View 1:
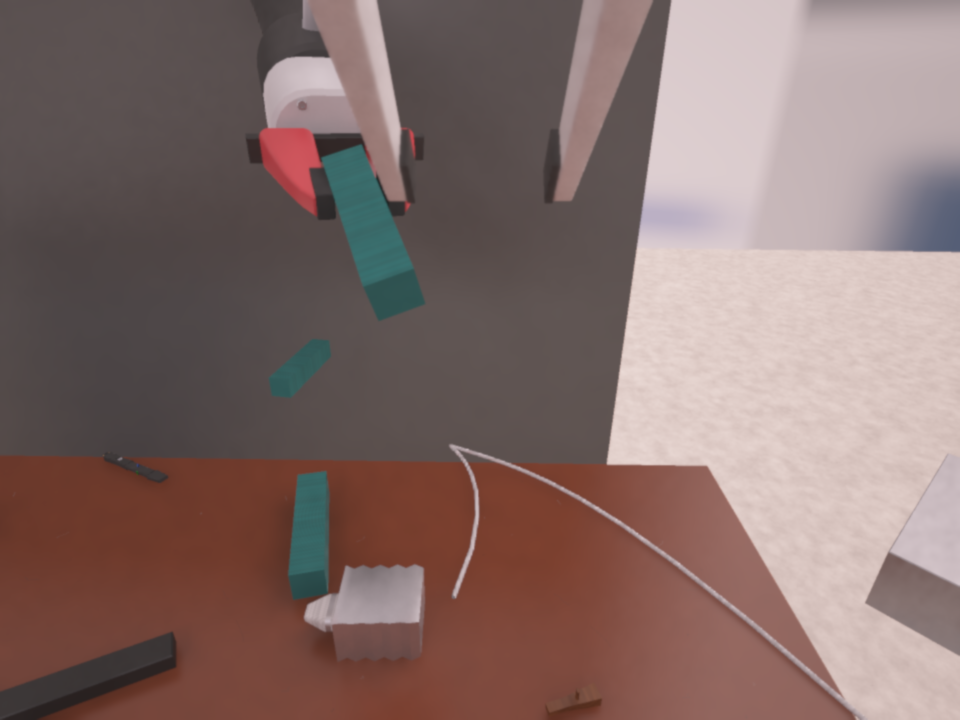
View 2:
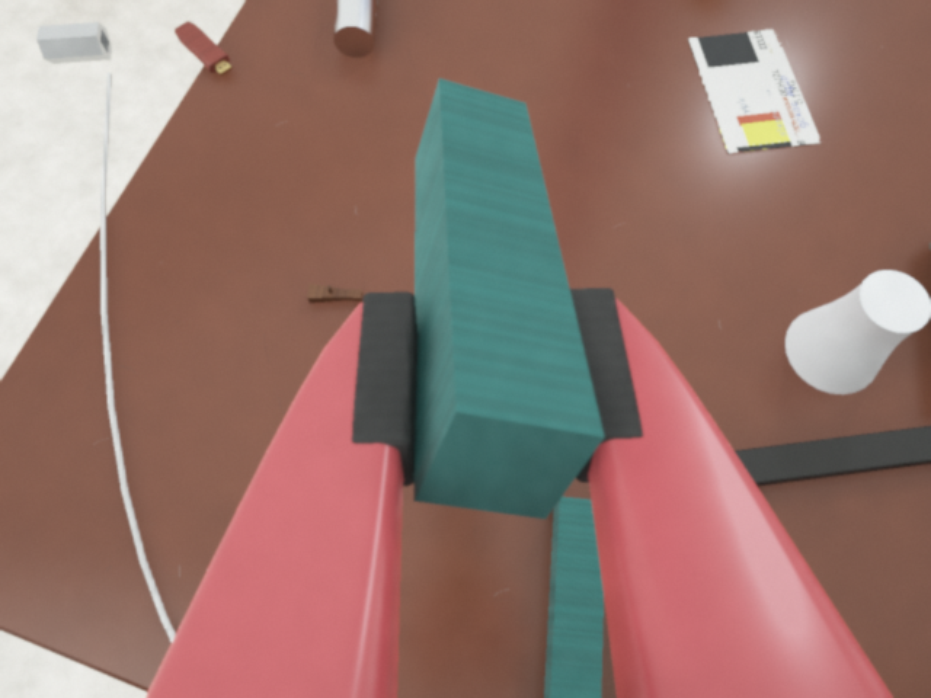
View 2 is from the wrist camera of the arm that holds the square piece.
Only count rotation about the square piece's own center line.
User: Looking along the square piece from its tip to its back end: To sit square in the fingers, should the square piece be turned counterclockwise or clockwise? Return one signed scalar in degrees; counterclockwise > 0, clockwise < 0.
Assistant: -18

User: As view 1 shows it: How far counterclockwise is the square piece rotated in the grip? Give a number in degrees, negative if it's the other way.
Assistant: +18

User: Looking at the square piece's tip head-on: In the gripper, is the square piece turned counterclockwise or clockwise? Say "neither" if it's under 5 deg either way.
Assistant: Counterclockwise
